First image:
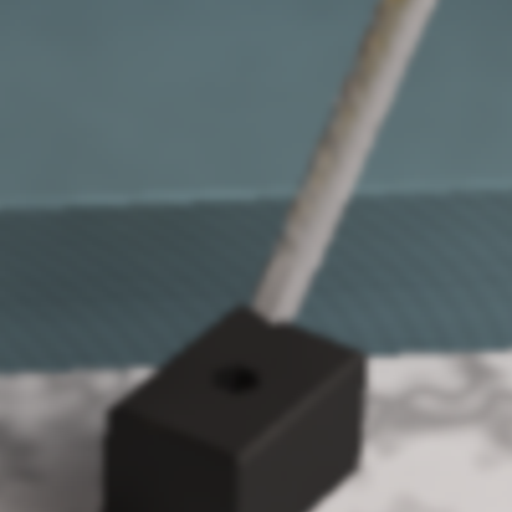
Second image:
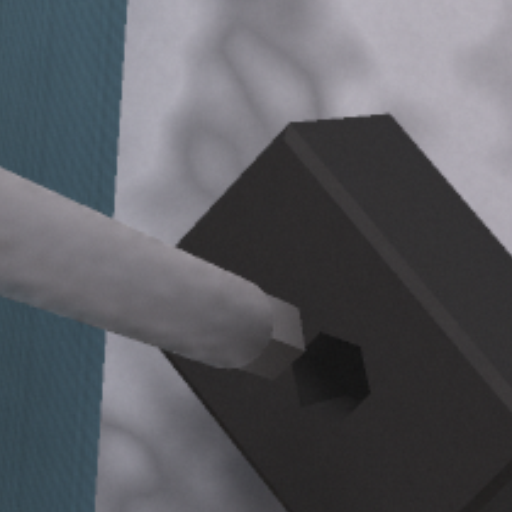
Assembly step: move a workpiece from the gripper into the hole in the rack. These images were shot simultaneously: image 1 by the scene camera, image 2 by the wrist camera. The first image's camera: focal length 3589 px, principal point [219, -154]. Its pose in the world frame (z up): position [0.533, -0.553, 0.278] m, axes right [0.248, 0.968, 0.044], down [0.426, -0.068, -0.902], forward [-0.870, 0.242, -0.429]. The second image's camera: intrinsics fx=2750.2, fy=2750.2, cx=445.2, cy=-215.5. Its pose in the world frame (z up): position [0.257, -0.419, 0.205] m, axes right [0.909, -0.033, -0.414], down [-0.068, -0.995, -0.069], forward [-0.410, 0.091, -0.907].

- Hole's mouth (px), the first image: [235, 379]
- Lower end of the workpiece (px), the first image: [272, 307]
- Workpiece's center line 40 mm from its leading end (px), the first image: [374, 74]
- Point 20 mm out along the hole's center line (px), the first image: [243, 246]
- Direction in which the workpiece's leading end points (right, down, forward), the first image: [-0.30, 0.78, 0.55]
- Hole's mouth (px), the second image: [330, 377]
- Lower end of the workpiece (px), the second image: [267, 337]
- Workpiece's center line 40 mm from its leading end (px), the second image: [90, 267]
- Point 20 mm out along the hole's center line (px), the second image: [198, 414]
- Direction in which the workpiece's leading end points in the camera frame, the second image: [0.20, 0.29, 0.94]
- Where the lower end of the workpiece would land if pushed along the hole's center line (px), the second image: [334, 321]
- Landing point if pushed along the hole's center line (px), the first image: [268, 378]
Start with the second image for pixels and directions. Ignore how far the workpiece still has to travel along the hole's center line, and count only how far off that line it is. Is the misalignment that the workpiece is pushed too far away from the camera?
No
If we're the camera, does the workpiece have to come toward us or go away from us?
away from us
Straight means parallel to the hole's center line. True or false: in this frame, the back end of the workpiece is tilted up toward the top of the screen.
True
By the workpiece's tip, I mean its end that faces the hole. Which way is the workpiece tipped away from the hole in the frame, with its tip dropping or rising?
dropping
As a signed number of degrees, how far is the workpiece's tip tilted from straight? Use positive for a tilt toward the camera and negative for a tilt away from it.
-16°
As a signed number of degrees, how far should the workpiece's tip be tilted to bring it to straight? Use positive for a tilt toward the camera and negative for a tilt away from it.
+16°
